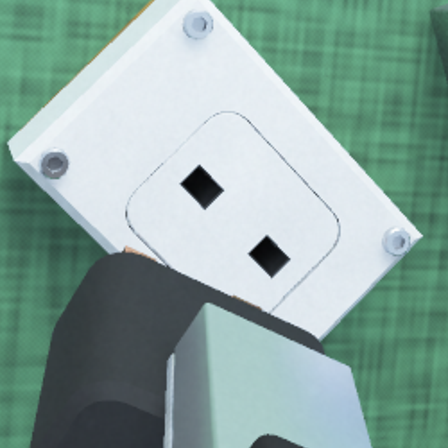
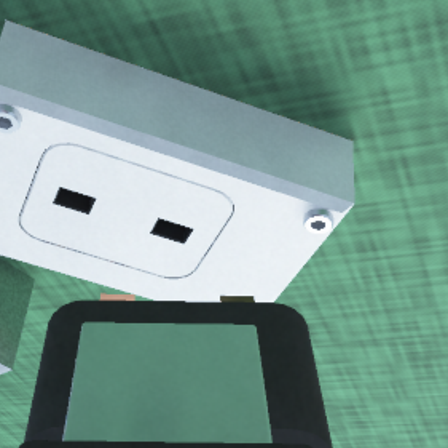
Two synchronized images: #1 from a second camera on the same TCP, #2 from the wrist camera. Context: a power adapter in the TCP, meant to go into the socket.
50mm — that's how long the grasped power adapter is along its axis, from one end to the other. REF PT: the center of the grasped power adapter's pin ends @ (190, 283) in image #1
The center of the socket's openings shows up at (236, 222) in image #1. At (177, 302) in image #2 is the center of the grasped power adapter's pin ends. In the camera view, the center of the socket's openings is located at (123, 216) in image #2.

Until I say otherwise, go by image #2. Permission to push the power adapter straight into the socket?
No. Swing the power adapter's back end 3 deg left and 21 deg away from the camera, pivoting on its tip. Twist it 21 deg clockwise, as seen from its back end. Move the power adapter 13.0 mm left and 11.2 mm away from the camera. Then push it straight in.
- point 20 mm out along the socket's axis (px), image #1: (265, 251)
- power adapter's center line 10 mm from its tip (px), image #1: (189, 317)
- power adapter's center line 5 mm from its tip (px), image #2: (177, 318)
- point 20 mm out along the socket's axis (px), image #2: (110, 291)
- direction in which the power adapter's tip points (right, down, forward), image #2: [0.01, -0.51, 0.86]
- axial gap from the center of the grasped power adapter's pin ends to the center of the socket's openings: 28.1 mm
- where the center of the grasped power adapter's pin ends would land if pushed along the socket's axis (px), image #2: (190, 190)
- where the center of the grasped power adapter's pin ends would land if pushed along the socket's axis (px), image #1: (157, 238)
